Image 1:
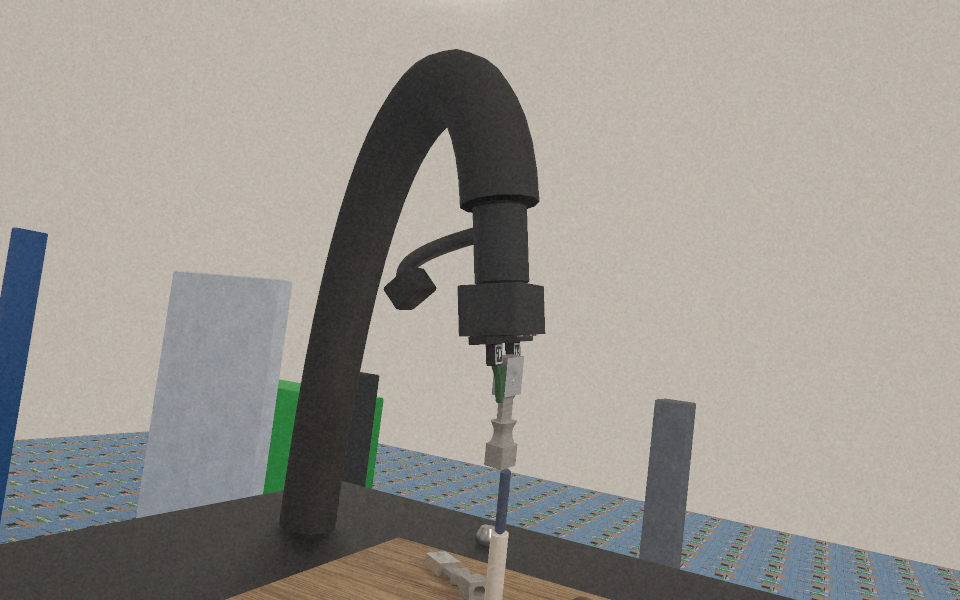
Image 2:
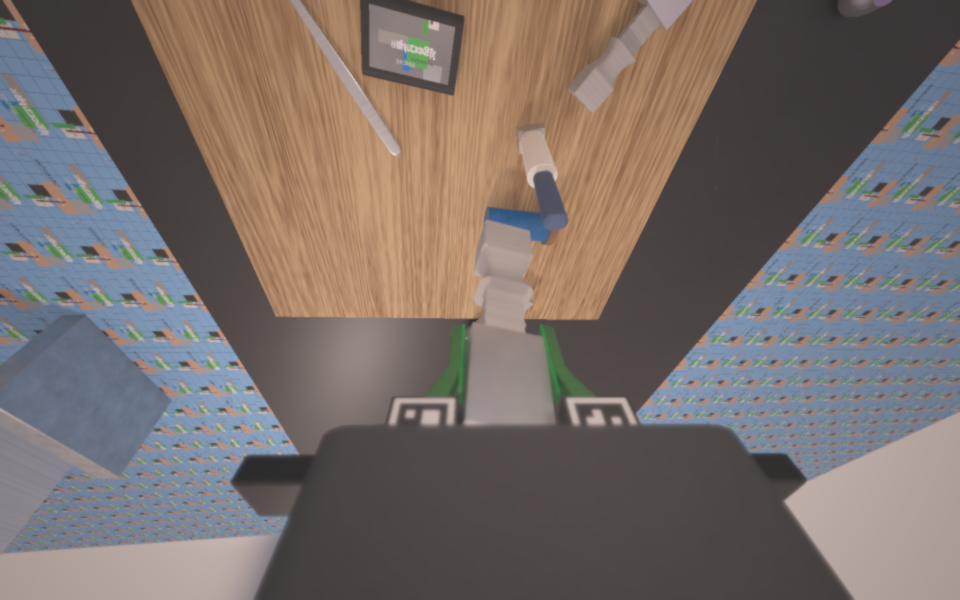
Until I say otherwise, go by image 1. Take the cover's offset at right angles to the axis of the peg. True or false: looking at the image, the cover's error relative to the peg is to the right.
False
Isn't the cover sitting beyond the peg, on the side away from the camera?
No
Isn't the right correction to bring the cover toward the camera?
No
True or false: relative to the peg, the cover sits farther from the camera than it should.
False
